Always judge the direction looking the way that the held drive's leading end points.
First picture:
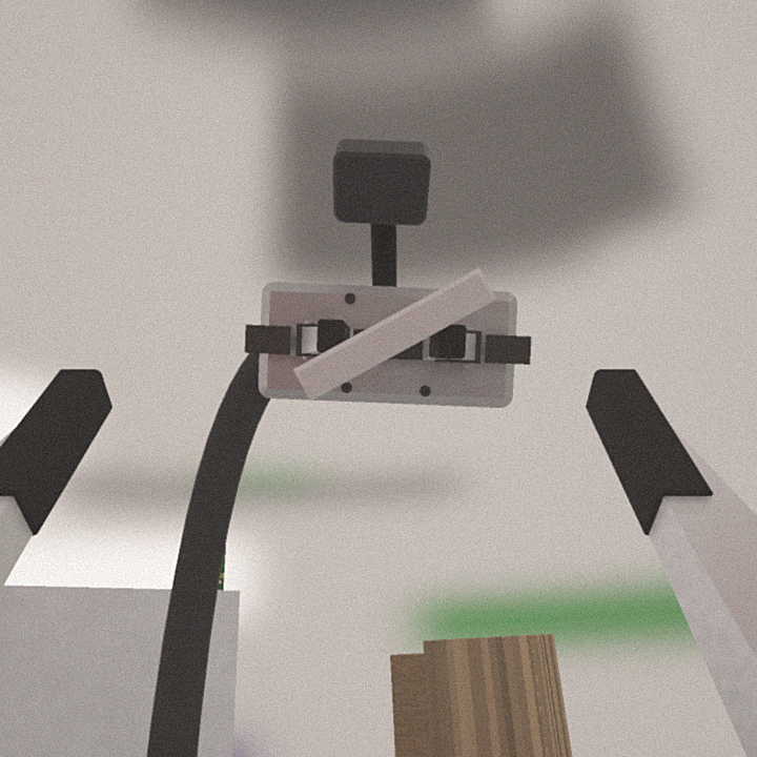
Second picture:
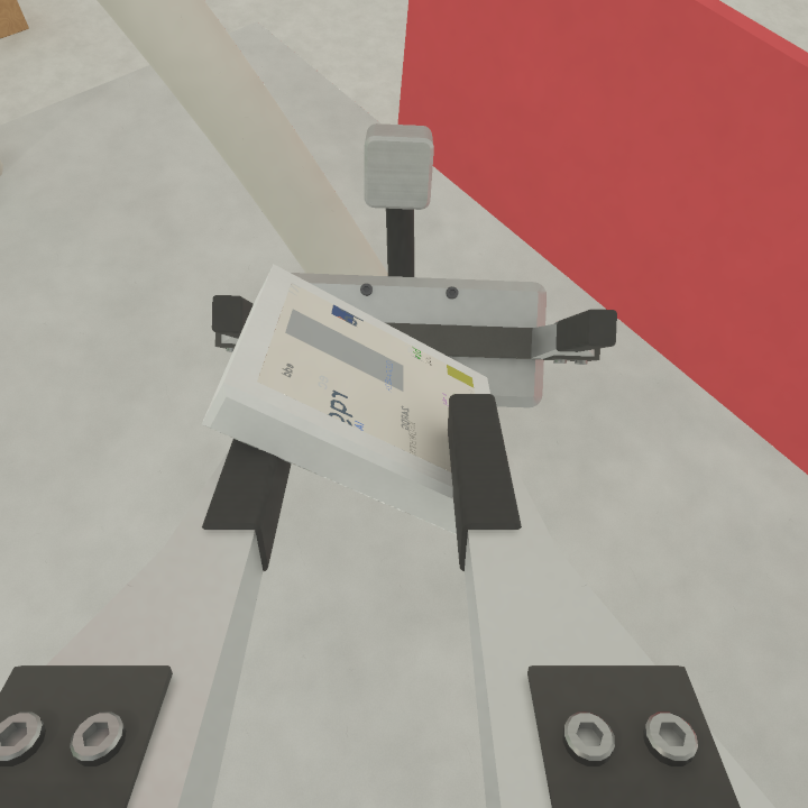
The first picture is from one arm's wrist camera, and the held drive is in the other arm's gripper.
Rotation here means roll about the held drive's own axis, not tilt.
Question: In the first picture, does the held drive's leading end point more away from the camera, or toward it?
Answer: Toward

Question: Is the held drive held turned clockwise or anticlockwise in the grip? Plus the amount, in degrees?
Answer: 31.1° clockwise
